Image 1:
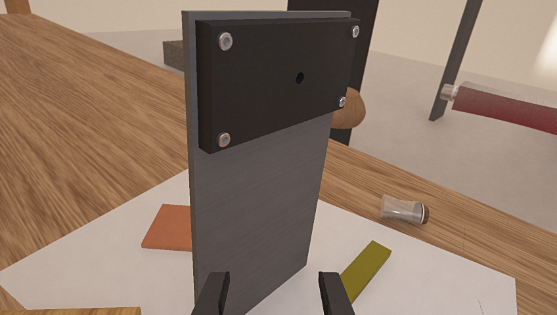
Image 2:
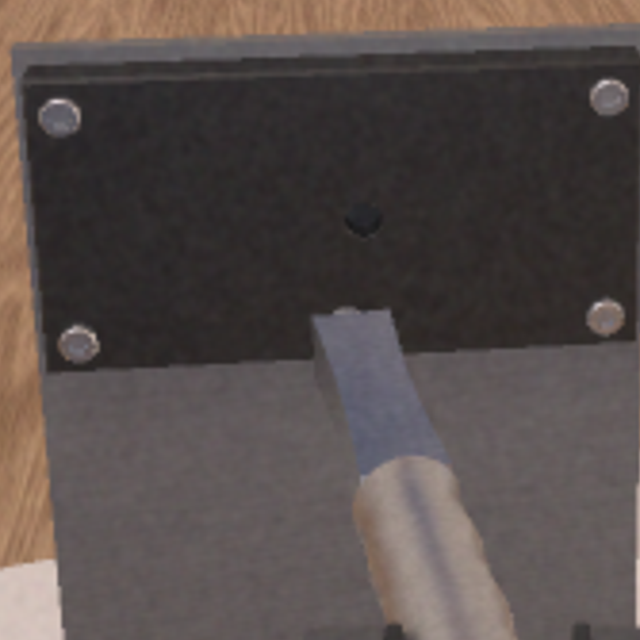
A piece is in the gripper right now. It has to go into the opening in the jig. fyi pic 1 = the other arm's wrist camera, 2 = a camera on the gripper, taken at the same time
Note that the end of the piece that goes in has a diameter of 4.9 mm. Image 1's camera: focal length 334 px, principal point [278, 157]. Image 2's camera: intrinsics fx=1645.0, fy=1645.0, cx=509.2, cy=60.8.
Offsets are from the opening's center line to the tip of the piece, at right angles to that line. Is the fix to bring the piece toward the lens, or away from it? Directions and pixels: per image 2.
Away from the lens, 12.0 mm.
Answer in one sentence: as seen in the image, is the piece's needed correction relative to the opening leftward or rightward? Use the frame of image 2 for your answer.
Its needed correction is rightward.
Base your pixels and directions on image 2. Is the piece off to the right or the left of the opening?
It's off to the left.
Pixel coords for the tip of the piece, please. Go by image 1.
[442, 91]
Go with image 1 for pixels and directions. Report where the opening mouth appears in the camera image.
[300, 78]
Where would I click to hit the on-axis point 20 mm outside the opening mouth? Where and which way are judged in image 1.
[336, 90]
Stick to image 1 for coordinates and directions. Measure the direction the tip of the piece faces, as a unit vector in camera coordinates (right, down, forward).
[-0.80, -0.35, 0.49]
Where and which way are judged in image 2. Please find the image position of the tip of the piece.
[345, 326]
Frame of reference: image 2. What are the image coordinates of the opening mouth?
[363, 220]
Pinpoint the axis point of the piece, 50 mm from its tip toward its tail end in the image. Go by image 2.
[429, 569]
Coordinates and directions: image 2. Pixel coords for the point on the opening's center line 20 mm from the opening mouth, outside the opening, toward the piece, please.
[368, 273]
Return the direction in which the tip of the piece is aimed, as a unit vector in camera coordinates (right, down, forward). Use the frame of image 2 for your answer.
[-0.24, -0.28, 0.93]
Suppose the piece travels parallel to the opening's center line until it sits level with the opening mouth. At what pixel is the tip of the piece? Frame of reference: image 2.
[336, 149]
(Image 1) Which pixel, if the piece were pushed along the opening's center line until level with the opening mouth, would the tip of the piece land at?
[298, 52]
